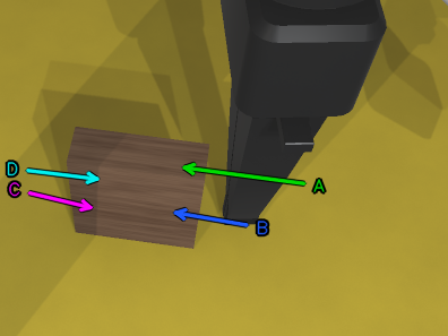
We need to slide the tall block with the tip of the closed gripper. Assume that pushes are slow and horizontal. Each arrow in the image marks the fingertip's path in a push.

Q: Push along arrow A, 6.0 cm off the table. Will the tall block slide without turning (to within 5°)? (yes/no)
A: yes

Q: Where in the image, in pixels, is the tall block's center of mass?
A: [137, 191]
